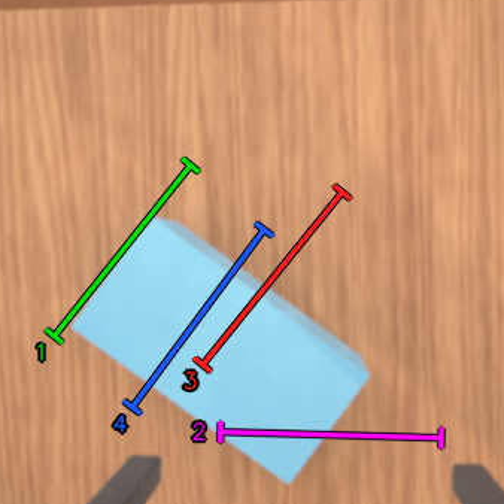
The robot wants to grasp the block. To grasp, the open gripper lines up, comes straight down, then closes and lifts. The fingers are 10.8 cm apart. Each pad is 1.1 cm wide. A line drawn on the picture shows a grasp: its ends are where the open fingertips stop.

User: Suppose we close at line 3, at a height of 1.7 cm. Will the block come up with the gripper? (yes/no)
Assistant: no
